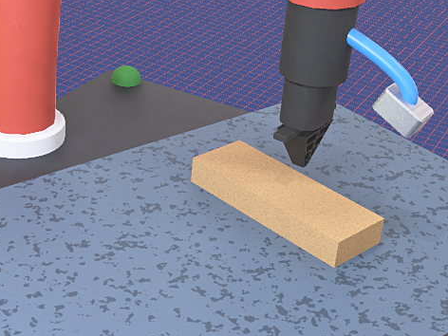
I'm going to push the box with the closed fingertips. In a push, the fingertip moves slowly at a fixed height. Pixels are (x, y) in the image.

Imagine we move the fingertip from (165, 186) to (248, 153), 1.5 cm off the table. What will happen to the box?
It slides, and turns clockwise by about 35° (seen from above).
